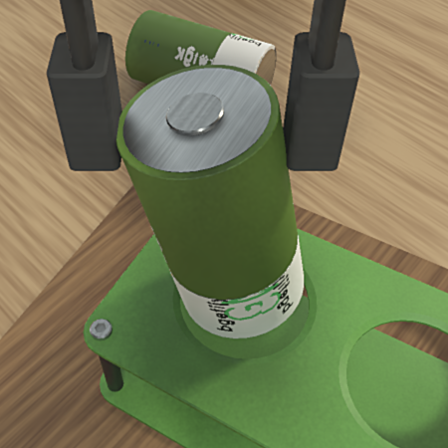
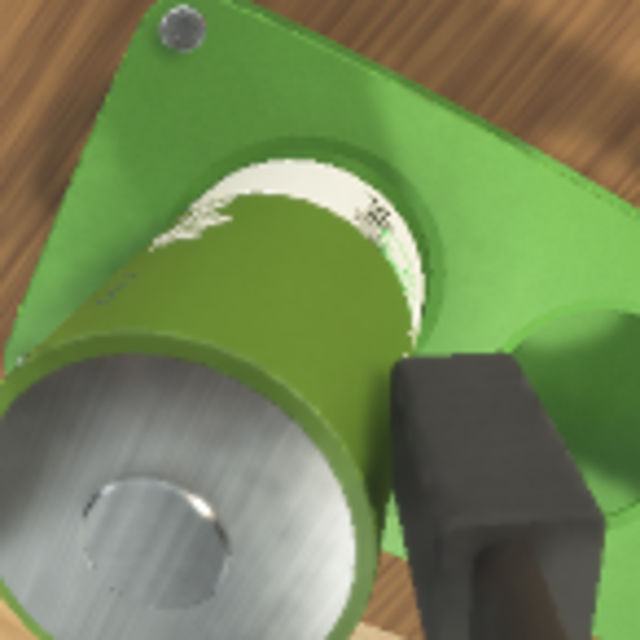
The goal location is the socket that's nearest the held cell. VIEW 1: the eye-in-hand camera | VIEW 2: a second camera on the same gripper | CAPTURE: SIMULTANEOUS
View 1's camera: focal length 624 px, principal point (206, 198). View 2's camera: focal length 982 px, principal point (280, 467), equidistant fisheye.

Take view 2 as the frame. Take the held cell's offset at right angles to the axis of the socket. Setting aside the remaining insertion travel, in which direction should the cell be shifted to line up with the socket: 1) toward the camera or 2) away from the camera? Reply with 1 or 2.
2
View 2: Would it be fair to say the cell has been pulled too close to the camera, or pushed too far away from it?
pulled
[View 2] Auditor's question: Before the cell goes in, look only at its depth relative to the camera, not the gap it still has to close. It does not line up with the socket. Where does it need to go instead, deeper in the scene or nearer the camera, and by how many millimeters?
Deeper in the scene, 1 mm
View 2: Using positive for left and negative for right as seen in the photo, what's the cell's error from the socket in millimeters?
+1 mm
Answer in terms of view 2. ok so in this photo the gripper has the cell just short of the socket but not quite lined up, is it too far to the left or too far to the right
too far to the left
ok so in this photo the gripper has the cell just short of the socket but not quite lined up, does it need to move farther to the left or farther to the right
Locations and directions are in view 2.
farther to the right
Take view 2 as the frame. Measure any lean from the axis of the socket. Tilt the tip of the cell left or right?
Left
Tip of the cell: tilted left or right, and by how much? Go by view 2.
Right by 11°
